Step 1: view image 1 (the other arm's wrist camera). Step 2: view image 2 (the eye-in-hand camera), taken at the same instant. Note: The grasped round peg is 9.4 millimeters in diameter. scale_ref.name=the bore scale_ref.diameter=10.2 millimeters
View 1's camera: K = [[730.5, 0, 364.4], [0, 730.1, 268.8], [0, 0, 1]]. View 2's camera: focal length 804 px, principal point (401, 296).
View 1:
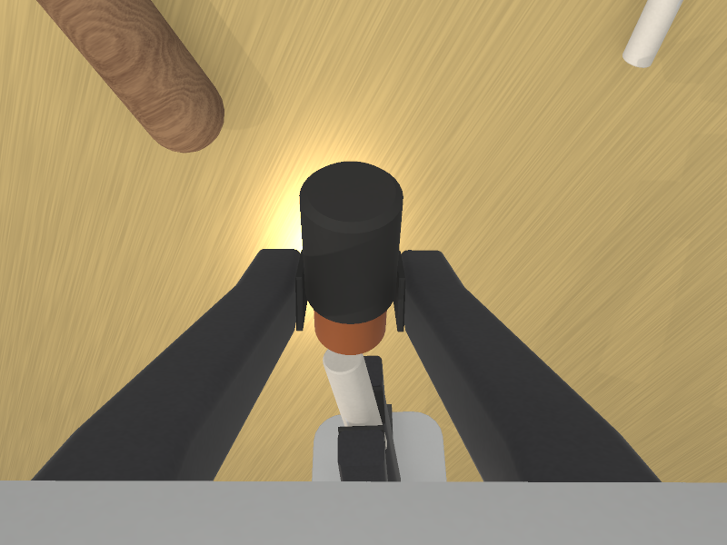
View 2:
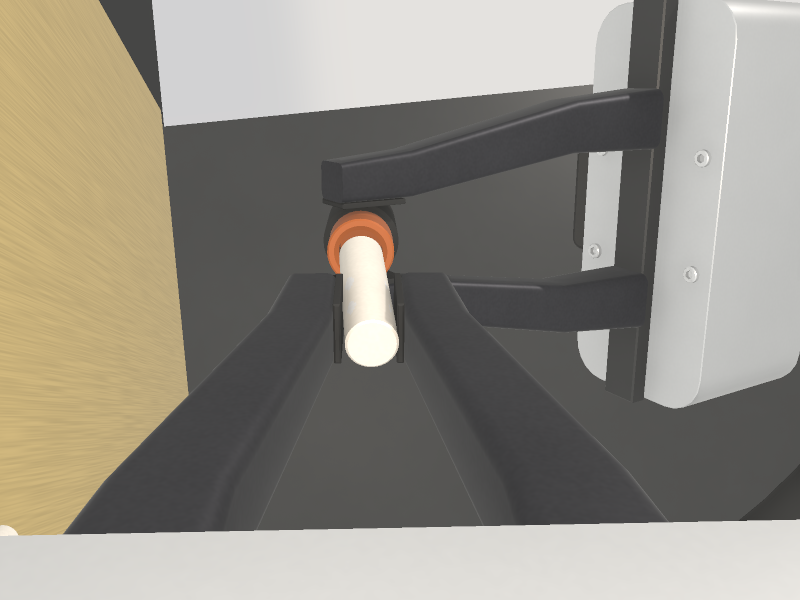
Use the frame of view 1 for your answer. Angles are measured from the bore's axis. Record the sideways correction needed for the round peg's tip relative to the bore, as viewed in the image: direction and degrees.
Right, 11°

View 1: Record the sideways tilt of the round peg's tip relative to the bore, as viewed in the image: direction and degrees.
Left, 11°

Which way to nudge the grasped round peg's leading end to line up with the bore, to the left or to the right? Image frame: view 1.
right

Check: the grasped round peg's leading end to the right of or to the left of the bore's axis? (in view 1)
left

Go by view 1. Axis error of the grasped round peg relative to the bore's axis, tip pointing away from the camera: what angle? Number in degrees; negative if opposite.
3

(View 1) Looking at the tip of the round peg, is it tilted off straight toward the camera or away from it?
Away

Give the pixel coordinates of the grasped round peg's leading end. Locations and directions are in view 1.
(342, 356)

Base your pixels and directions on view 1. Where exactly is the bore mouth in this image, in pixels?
(350, 326)

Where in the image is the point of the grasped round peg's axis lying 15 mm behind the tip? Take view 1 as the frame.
(353, 393)

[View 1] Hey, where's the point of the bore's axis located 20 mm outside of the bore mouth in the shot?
(349, 376)

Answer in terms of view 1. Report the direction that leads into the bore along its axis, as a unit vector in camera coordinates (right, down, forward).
[0.02, -0.66, -0.75]

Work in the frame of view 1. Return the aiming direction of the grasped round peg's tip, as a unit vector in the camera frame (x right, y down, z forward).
[-0.17, -0.69, -0.71]

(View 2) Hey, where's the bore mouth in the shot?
(360, 252)

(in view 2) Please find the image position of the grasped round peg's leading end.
(360, 255)

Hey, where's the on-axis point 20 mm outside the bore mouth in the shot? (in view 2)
(360, 272)

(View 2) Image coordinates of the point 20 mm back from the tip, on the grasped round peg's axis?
(365, 295)

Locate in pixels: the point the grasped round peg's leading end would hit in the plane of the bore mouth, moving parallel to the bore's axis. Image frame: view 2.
(361, 244)

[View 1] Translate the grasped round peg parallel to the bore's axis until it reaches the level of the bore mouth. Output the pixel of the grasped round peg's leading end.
(342, 327)

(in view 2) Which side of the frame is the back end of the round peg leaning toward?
Right

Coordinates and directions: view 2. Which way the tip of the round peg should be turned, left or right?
It should be turned to the right.

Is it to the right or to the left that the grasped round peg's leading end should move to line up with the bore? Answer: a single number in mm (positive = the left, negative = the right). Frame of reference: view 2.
0
